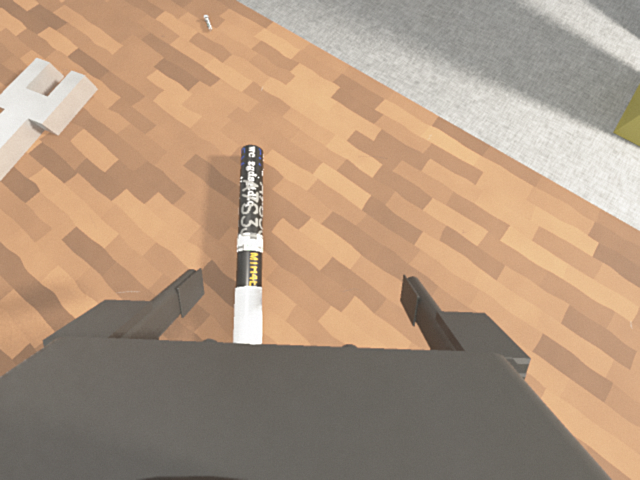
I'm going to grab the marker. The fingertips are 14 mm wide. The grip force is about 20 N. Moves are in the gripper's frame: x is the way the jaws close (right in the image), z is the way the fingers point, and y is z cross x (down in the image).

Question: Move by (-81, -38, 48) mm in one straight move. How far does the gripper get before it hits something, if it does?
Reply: All the way

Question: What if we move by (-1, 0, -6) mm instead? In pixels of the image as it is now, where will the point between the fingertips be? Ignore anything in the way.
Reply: (299, 290)

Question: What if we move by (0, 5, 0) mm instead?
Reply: (301, 293)

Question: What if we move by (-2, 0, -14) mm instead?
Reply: (294, 299)

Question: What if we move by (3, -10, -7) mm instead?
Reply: (307, 272)

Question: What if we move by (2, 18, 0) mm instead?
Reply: (305, 316)

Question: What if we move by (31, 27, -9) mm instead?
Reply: (364, 346)
